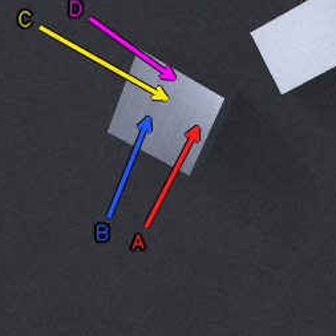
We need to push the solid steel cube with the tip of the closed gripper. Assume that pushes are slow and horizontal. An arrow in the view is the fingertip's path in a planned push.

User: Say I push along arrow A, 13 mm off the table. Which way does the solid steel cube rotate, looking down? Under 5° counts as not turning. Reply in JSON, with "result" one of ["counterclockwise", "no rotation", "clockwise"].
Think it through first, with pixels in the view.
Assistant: The push goes from [146, 225] to [197, 128].
In the view, it goes mostly up.
The center of mass is at [177, 108].
The push's line passes right of the center of mass.
Pushing up, right of the center of mass, turns it counterclockwise.
Answer: {"result": "counterclockwise"}
